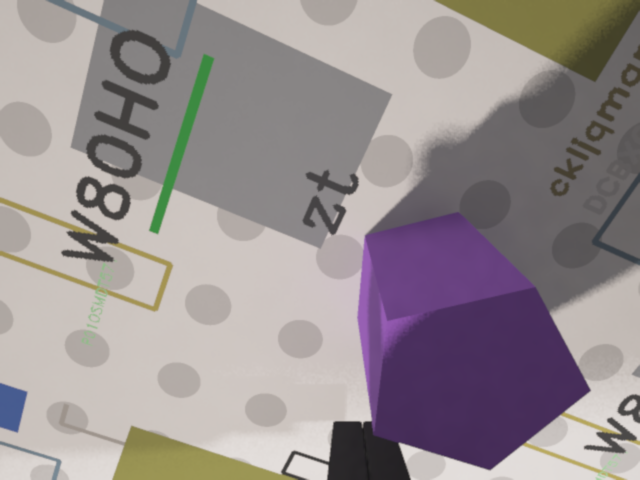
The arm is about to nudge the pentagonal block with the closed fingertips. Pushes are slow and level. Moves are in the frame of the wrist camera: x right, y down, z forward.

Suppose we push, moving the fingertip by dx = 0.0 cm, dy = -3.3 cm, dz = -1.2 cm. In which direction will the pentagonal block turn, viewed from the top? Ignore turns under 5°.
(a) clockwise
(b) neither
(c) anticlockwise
a
